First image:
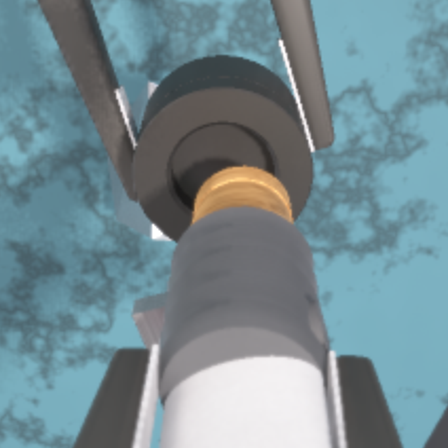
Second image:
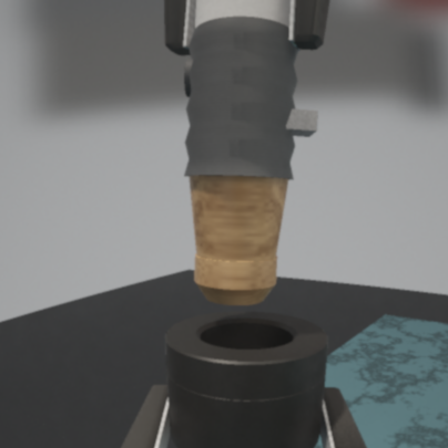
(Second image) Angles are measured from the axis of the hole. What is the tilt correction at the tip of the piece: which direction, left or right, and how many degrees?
Right, 2°
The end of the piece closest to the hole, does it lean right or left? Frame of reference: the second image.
It leans left.
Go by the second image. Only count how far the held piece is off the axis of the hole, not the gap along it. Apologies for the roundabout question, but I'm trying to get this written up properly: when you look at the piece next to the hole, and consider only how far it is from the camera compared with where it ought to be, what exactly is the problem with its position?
It's too far from the camera
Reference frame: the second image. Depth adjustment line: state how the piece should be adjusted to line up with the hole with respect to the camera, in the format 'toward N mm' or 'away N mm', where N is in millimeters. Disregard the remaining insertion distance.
toward 3.6 mm
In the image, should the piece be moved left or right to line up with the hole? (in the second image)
Right
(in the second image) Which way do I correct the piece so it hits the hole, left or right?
right
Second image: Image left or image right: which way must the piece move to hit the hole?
Image right
